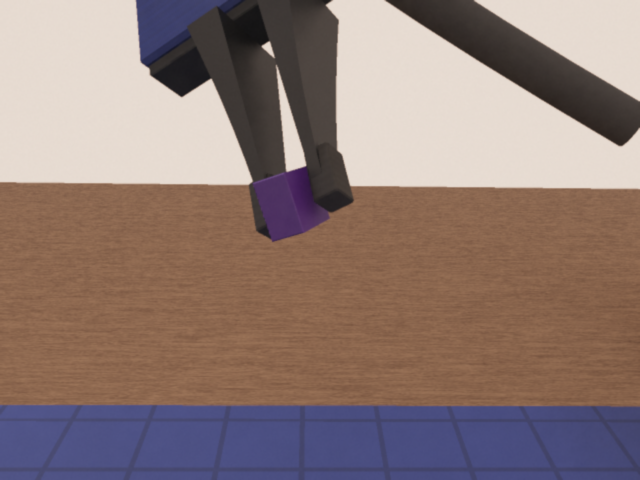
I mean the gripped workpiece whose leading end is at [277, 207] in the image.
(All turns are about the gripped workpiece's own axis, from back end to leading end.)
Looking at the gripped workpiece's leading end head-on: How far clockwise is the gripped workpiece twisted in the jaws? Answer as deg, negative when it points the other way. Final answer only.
9
